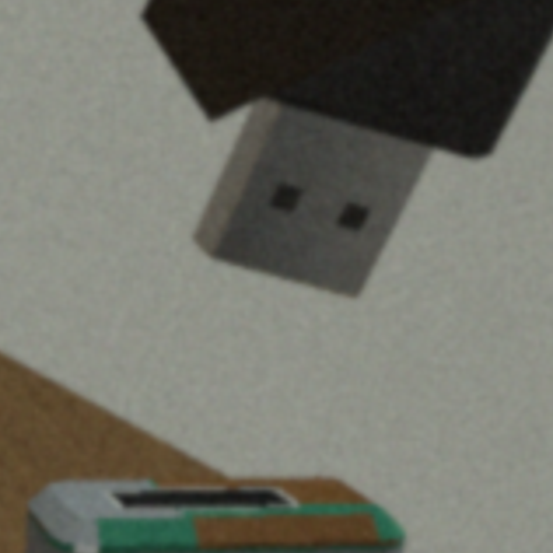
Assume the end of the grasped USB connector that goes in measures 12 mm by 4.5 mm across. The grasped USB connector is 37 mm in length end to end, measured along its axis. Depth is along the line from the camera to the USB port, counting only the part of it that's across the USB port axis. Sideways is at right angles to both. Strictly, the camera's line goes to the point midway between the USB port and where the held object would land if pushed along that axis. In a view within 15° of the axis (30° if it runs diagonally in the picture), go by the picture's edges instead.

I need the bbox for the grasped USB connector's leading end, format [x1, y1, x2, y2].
[189, 239, 359, 300]

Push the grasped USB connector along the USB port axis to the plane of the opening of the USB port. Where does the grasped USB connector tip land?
(256,491)

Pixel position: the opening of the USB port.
(200,499)

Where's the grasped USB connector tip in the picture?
(273,269)

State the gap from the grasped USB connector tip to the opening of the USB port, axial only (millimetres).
17 mm

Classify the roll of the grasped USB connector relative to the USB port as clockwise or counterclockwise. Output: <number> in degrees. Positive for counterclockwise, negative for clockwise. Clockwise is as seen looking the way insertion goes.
2.8

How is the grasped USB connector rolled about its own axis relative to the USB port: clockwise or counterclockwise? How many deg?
Counterclockwise, 2.8 degrees

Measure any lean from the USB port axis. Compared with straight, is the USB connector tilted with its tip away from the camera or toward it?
It's tilted with its tip away from the camera.

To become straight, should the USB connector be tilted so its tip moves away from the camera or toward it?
It should be tilted so its tip moves toward the camera.

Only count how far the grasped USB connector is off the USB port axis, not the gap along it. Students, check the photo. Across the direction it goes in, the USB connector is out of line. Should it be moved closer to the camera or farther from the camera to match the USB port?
Closer

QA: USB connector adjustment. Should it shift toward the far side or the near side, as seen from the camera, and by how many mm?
Near side, 3 mm

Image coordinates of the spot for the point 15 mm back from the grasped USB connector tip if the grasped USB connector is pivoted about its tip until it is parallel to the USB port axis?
(290,60)

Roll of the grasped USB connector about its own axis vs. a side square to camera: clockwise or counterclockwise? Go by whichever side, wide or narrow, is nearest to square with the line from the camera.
Counterclockwise
